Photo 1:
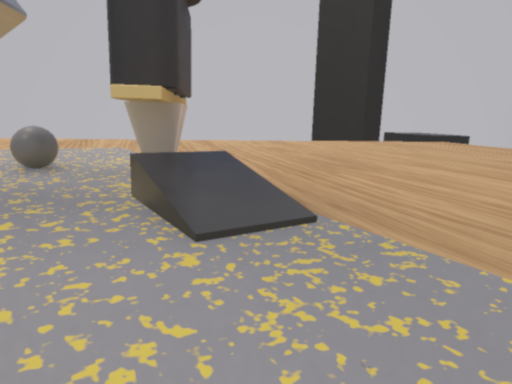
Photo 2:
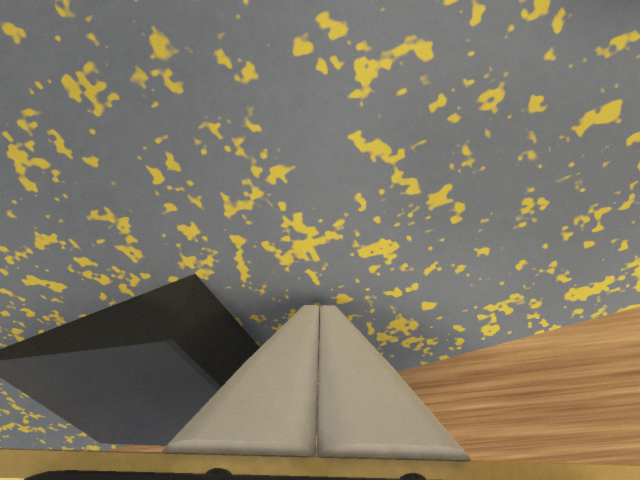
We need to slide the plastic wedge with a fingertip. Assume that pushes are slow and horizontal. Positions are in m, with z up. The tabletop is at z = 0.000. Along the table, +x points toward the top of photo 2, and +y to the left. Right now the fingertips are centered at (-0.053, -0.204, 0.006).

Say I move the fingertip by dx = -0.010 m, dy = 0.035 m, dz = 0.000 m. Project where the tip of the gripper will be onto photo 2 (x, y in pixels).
(200, 340)

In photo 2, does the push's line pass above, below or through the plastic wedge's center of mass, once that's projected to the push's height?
Above it

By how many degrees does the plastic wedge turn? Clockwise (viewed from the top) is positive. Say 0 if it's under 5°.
-11
